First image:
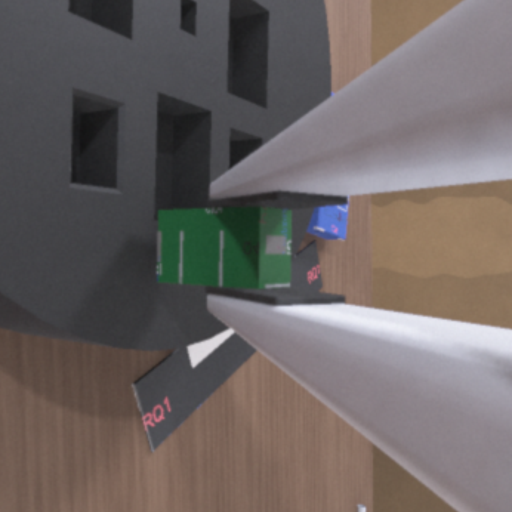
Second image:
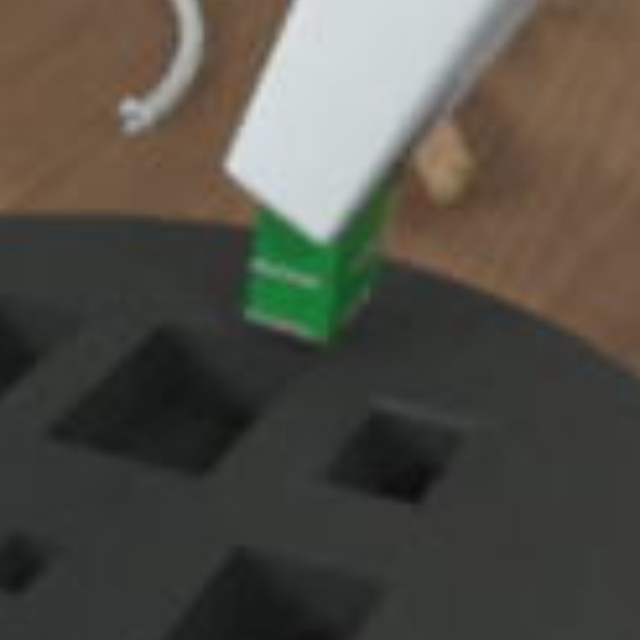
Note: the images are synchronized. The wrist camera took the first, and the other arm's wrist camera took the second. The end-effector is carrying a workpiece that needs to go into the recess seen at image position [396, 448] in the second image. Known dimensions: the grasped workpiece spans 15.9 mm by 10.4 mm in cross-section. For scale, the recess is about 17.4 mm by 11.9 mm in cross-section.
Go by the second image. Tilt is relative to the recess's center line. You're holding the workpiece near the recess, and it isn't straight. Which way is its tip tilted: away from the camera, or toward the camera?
away

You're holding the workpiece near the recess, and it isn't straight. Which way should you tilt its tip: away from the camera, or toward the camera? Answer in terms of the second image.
toward

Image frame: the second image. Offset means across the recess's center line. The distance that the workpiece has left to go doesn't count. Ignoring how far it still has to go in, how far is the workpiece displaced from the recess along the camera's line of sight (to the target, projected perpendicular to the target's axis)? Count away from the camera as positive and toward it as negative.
+26.0 mm

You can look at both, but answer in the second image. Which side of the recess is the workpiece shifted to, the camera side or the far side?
The far side, 26.0 mm.

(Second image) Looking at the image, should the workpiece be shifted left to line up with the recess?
No

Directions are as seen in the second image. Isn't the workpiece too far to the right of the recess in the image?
No

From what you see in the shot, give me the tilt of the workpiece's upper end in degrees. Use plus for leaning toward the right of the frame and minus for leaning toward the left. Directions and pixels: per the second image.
5°

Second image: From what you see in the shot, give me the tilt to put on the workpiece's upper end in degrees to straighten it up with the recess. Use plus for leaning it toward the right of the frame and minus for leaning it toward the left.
-5°
